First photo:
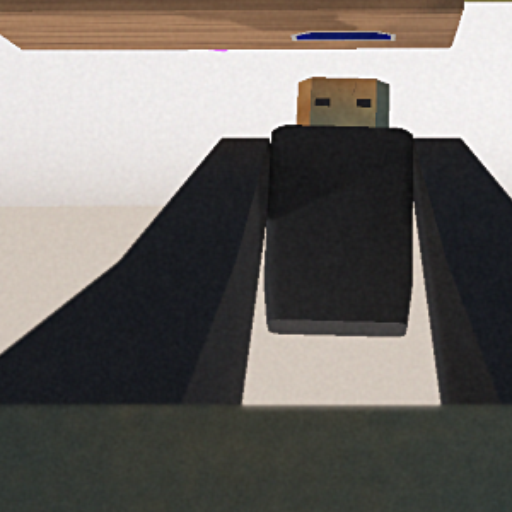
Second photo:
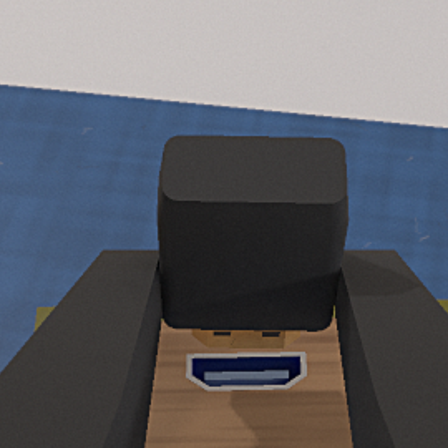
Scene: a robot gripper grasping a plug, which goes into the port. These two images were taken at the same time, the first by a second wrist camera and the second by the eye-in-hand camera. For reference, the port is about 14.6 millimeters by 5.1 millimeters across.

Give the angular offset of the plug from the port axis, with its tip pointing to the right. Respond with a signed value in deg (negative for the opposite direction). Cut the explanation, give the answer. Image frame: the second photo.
-1.5
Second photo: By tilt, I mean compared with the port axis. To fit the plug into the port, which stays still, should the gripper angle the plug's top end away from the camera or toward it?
Angle the top end 15.7 degrees away from the camera.
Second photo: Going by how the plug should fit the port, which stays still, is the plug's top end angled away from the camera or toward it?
The top end is angled 15.7 degrees toward the camera.
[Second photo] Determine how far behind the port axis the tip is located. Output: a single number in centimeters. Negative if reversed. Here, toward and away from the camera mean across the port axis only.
0.00
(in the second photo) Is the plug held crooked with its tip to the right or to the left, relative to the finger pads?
Left
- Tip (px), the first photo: (343, 83)
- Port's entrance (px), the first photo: (343, 36)
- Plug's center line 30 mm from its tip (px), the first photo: (338, 272)
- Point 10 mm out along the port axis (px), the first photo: (343, 100)
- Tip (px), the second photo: (245, 333)
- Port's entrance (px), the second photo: (246, 371)
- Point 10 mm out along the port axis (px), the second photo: (246, 319)
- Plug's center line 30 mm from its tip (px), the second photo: (252, 209)
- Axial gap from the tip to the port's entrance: 0.74 cm
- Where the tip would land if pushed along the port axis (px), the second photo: (245, 371)
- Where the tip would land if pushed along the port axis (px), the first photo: (343, 35)
